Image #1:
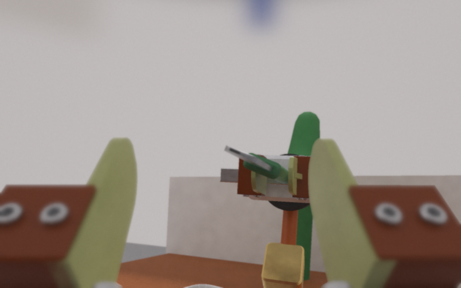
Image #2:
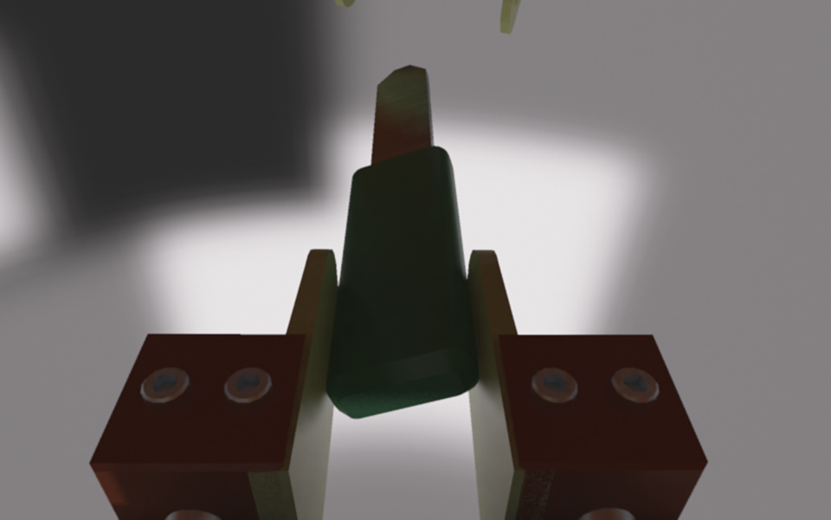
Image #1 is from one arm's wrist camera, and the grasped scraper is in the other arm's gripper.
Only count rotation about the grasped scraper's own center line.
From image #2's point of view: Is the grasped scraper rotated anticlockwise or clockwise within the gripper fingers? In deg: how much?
20° anticlockwise
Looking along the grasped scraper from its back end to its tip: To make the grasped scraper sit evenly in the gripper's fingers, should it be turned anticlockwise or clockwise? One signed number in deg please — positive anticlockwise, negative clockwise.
-20
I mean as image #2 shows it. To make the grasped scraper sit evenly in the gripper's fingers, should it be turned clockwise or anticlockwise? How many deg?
20° clockwise
